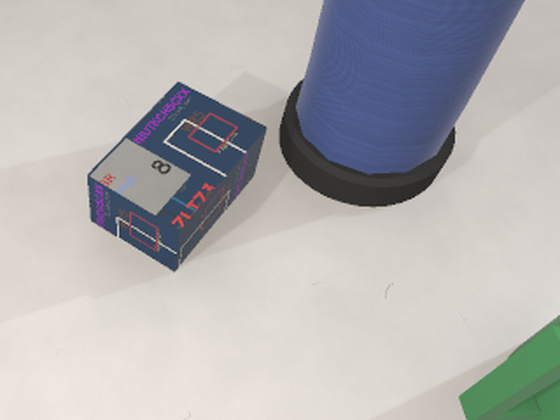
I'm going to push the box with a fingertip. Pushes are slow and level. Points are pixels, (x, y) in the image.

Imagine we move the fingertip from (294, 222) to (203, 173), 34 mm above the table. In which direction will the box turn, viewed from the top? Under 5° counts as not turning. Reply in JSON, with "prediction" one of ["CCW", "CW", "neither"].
{"prediction": "neither"}
